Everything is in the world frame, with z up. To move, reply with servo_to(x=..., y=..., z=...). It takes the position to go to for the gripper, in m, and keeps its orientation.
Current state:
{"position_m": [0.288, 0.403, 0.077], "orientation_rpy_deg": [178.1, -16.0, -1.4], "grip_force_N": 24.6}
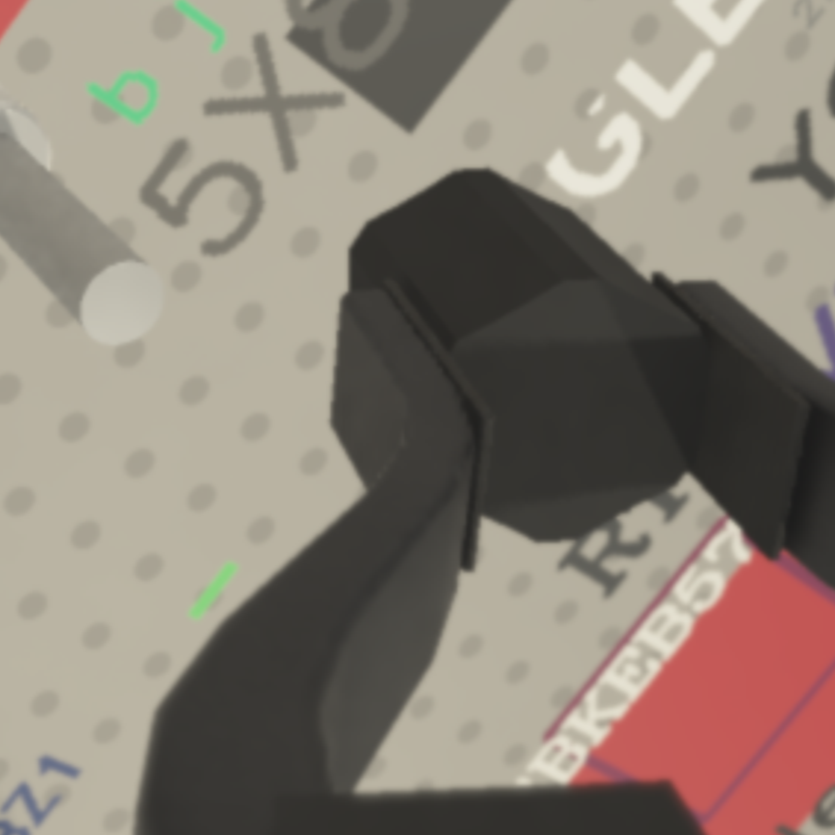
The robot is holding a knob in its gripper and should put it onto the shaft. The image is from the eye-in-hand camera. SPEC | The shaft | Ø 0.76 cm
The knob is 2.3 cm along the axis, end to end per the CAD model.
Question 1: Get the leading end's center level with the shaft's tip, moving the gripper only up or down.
servo_to(x=0.288, y=0.403, z=0.074)
